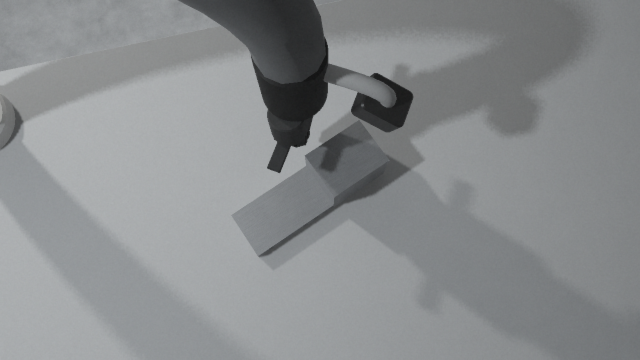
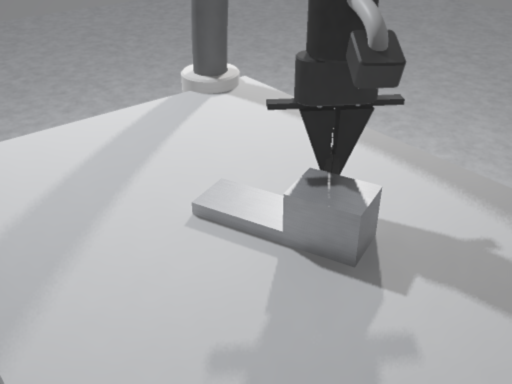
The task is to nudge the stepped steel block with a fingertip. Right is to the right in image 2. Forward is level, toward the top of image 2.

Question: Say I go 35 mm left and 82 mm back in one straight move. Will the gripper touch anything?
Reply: Yes.
